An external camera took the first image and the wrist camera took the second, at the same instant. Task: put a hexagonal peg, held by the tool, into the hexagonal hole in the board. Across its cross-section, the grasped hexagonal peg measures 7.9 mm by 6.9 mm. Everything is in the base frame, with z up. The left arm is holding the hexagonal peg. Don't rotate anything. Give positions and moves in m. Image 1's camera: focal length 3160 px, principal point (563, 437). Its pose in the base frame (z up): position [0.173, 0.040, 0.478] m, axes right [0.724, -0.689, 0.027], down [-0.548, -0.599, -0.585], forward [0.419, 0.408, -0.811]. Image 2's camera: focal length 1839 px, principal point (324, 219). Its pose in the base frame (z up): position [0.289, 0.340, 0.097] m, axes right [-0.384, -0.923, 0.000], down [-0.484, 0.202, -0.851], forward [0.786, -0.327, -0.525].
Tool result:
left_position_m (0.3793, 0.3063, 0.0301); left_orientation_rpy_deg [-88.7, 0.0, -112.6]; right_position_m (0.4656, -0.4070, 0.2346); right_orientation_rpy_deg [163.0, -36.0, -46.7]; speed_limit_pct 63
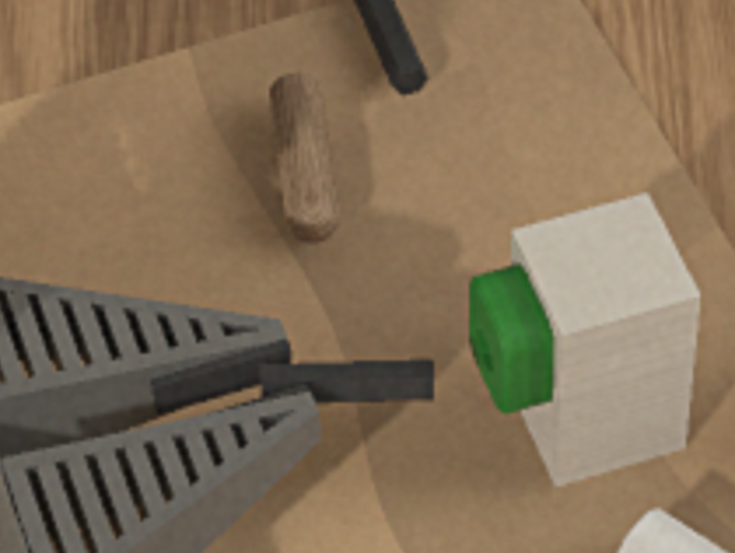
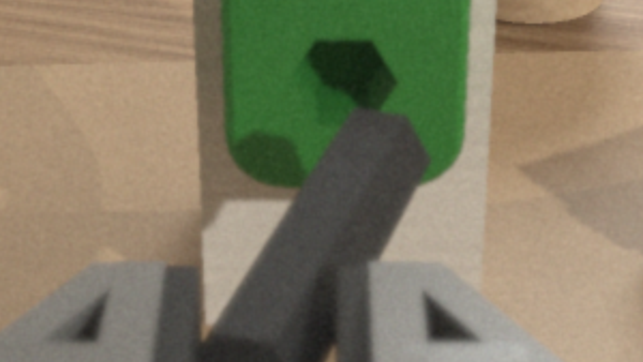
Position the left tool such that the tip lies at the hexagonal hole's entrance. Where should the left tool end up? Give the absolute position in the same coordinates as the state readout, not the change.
(0.3902, 0.3046, 0.0303)
